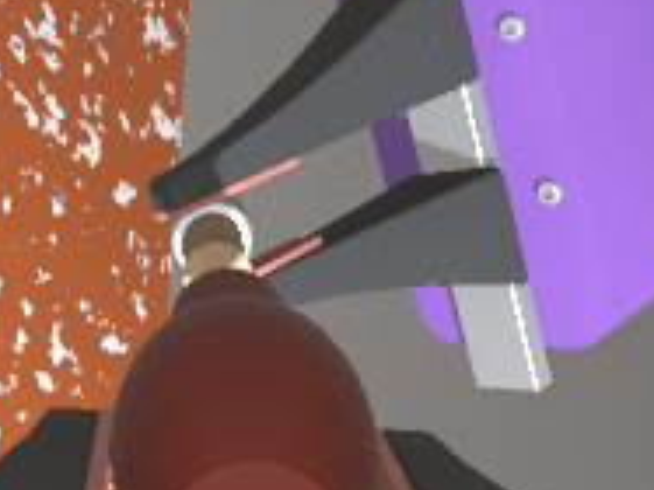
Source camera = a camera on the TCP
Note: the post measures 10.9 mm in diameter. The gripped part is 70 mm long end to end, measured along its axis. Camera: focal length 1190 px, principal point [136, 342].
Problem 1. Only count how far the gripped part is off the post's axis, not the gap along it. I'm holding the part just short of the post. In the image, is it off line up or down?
down
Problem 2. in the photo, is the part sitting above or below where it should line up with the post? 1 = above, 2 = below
2
